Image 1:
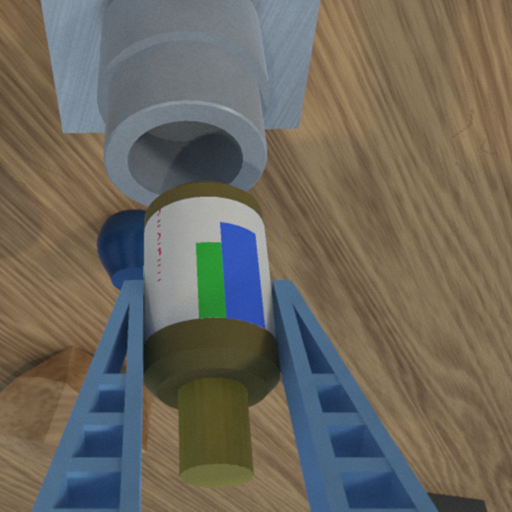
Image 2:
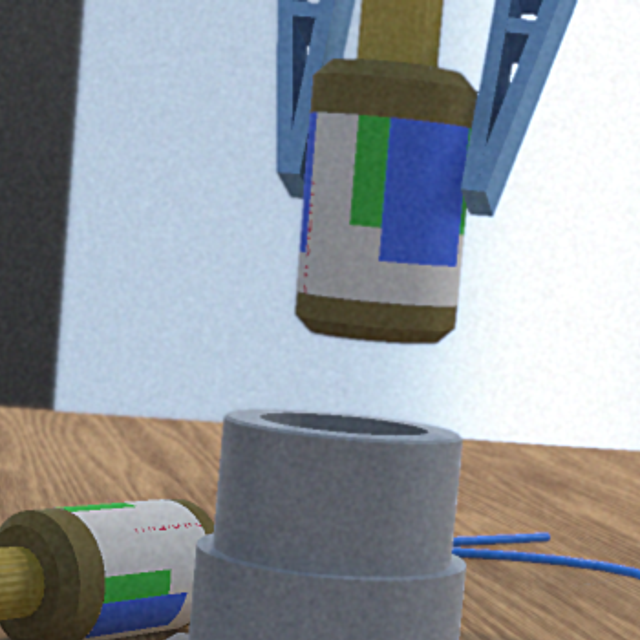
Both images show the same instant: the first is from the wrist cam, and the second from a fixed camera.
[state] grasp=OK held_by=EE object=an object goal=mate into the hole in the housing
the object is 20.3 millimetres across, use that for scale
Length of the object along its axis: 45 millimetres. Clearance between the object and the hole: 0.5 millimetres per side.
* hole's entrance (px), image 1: [185, 162]
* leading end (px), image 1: [202, 209]
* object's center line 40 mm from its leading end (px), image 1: [214, 438]
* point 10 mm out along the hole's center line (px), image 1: [186, 204]
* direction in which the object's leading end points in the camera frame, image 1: [0.00, -0.77, 0.63]
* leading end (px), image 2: [373, 337]
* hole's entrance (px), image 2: [344, 423]
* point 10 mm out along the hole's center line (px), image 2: [351, 344]
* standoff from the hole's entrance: 1.13 cm
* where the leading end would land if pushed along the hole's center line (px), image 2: [365, 426]
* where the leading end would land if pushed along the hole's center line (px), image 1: [200, 162]
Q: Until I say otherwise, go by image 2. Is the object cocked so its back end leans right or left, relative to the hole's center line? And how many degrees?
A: 0°
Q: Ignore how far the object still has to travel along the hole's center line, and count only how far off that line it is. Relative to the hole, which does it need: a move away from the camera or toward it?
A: away
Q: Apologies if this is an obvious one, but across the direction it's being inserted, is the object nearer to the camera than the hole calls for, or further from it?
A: nearer
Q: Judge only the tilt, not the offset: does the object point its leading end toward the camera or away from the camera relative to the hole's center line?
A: away
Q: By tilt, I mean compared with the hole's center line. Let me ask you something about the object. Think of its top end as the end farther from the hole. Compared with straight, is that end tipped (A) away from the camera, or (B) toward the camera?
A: B
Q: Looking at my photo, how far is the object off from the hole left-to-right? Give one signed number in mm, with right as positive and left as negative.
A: +2.7 mm
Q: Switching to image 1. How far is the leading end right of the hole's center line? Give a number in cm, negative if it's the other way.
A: 0.28
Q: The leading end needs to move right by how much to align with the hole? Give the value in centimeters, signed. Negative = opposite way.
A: -0.28
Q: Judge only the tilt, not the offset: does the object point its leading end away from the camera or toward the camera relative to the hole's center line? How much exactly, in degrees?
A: toward, 2°
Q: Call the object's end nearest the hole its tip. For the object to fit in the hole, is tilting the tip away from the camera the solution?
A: Yes
